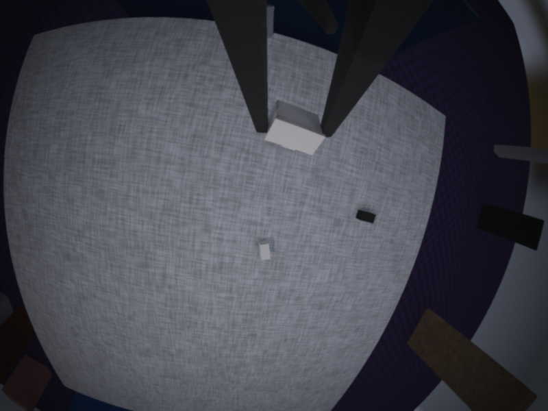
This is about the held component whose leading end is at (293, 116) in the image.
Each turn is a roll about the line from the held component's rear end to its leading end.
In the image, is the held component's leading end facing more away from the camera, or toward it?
Away
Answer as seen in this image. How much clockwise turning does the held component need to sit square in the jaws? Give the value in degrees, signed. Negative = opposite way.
-21
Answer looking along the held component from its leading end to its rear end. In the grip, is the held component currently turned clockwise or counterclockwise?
Counterclockwise
